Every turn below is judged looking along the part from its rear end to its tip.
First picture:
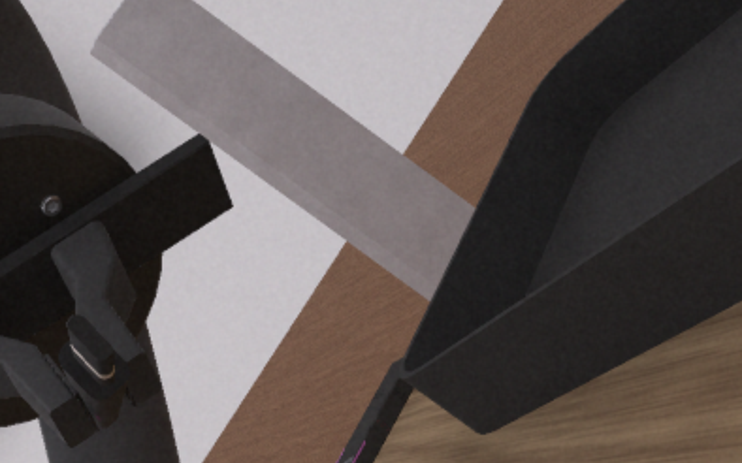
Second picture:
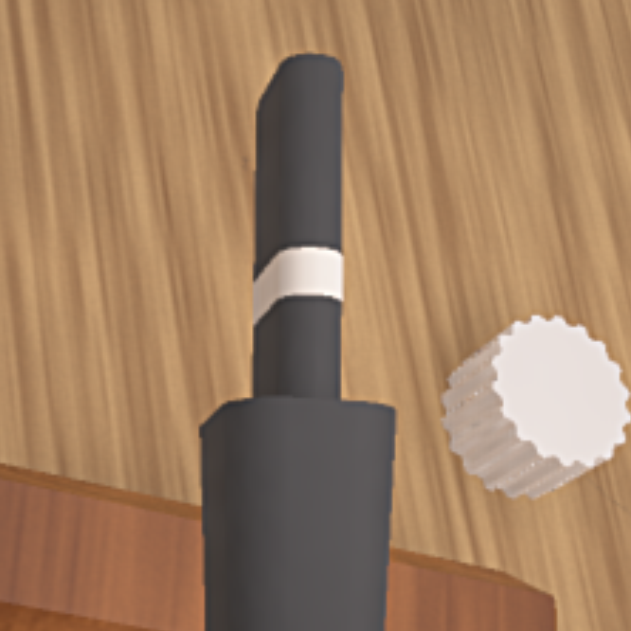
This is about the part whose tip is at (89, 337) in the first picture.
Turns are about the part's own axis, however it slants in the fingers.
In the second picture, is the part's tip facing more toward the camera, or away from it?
away

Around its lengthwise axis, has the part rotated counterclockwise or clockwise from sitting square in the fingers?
clockwise

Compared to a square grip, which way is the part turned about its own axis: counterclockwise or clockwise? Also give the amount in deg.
9° clockwise
